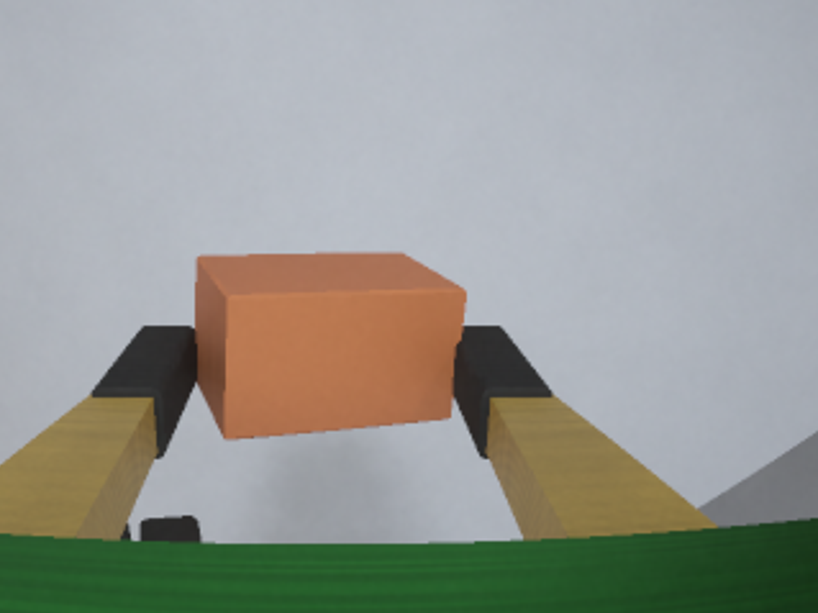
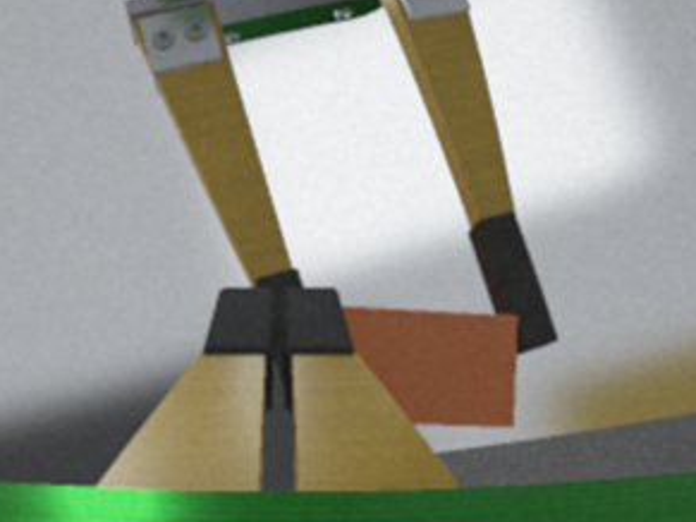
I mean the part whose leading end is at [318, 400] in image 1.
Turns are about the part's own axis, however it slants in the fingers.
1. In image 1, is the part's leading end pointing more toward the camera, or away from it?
Away
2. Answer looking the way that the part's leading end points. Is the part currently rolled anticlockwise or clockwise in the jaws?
Anticlockwise
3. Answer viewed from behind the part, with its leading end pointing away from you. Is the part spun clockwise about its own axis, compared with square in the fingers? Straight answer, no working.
No
